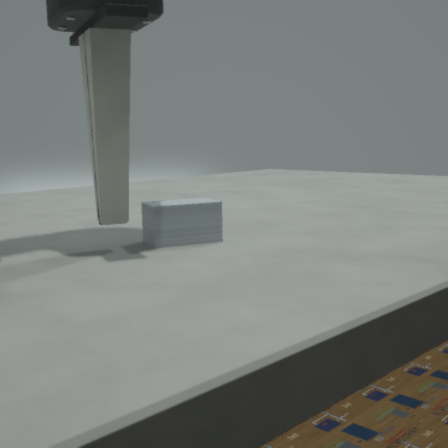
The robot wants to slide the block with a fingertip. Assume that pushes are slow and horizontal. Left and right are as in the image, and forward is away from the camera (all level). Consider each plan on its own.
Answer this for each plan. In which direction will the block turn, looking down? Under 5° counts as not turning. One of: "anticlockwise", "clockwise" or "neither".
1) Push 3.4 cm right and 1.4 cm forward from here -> neither
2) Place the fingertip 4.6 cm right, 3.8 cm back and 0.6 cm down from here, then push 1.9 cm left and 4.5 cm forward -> clockwise
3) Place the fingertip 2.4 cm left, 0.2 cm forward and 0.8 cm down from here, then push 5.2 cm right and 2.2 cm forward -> clockwise
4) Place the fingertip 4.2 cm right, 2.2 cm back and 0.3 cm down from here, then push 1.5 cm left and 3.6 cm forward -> clockwise
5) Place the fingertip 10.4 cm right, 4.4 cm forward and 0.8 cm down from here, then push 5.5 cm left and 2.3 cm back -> neither
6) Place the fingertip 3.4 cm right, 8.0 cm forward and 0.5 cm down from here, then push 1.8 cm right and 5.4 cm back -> clockwise
